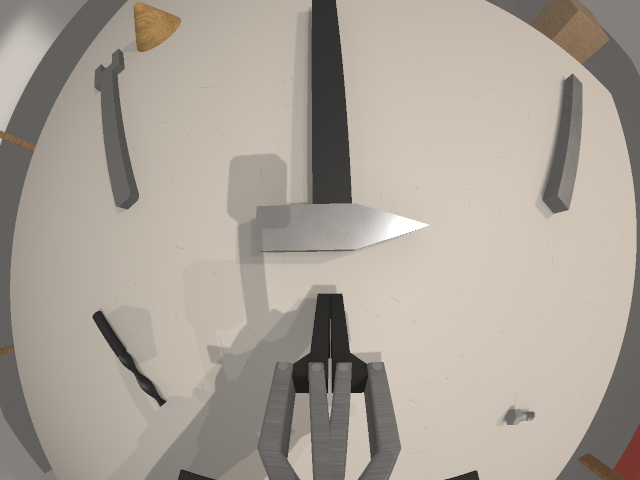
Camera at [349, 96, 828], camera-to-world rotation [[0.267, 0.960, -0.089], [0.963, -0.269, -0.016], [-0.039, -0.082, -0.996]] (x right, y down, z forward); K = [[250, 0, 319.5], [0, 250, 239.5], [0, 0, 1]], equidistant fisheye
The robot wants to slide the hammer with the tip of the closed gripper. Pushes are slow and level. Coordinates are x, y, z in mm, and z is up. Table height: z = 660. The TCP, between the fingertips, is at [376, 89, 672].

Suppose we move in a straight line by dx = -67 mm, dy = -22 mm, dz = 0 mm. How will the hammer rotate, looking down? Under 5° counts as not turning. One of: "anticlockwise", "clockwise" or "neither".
clockwise

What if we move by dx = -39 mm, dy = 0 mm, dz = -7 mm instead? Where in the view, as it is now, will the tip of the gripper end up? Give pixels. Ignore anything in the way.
[314, 245]

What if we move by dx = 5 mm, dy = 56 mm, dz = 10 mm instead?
[420, 287]

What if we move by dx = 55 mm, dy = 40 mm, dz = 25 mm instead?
[420, 377]

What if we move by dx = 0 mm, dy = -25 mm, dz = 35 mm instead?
[281, 328]
